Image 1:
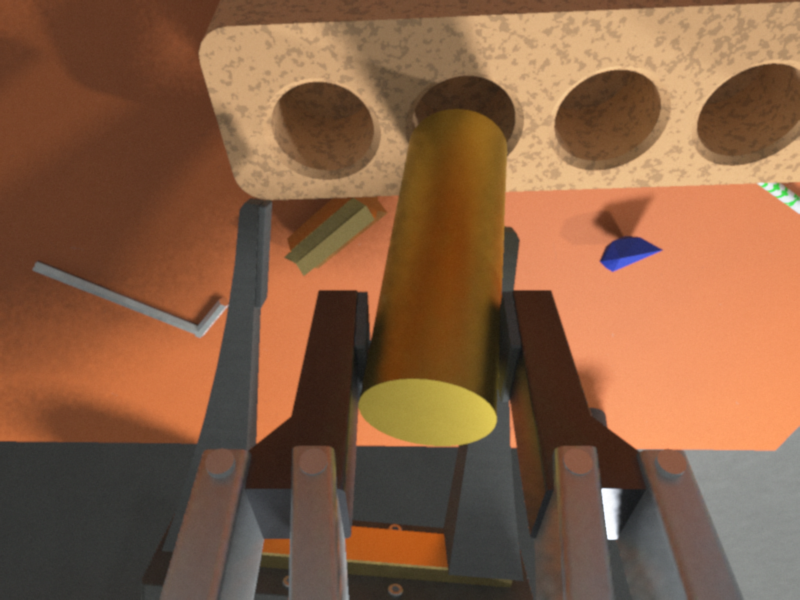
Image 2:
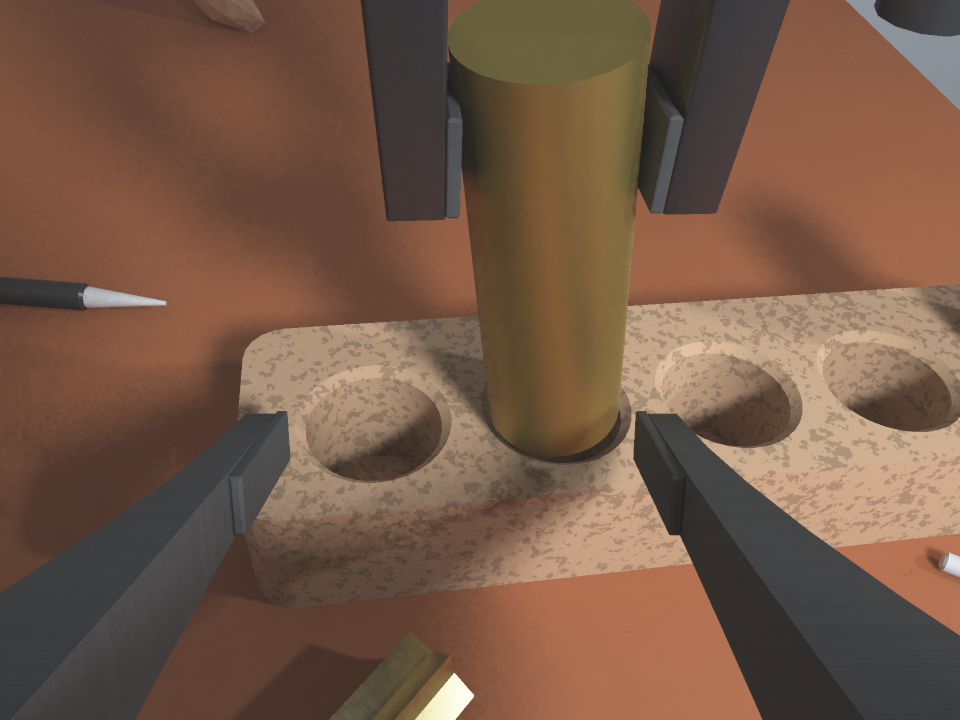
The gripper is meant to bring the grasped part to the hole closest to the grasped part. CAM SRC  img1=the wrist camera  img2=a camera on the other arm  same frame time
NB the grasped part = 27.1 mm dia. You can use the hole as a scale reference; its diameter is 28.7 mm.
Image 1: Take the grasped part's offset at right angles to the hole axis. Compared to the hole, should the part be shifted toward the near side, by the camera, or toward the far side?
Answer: Toward the near side, 3.7 mm.
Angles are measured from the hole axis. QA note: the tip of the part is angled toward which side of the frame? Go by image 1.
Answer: Right
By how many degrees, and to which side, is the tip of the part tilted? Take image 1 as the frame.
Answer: 8° to the right
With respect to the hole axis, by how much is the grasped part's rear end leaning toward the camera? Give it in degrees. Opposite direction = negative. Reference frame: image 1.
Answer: -3
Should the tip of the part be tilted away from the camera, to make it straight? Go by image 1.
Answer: Yes
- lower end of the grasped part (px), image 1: (457, 151)
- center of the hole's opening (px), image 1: (464, 127)
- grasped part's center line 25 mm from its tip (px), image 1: (450, 214)
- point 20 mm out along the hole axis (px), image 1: (469, 171)
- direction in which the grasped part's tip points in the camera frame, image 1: [0.13, -0.78, 0.61]
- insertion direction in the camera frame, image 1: [0.00, -0.74, 0.67]
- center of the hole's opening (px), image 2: (556, 405)
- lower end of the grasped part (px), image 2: (553, 402)
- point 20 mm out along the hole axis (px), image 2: (567, 338)
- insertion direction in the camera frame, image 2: [-0.04, 0.71, 0.70]
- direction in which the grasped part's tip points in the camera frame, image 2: [0.08, 0.65, 0.75]
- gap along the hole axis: 5.4 mm
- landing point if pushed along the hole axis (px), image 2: (550, 419)
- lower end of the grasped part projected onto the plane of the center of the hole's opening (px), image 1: (456, 139)
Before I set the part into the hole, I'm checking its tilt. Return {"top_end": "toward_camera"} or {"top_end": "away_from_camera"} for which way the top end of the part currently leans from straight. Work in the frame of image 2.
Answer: {"top_end": "toward_camera"}
